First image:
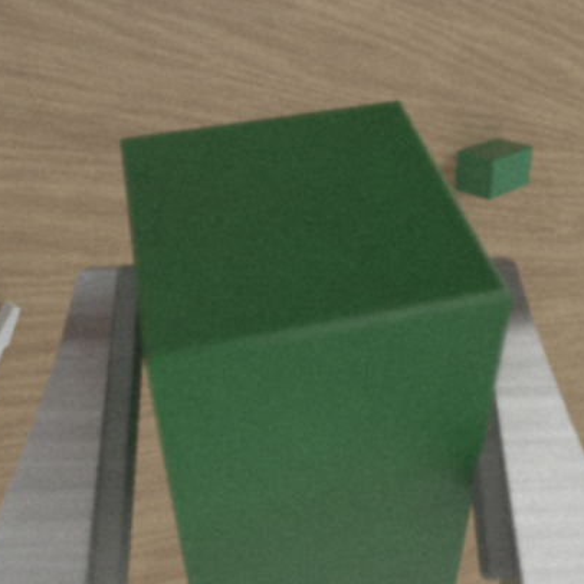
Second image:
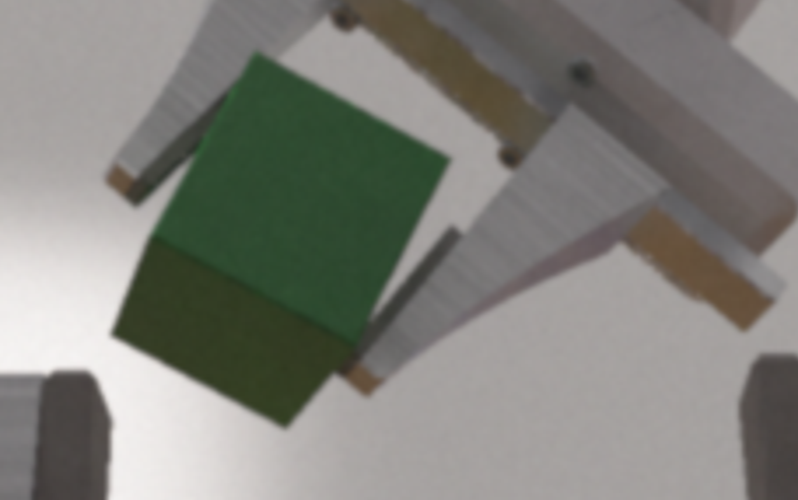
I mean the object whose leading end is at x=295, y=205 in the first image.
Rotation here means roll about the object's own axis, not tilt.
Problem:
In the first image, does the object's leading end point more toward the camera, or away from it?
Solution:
Toward

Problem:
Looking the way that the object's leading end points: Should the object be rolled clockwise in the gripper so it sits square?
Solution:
No
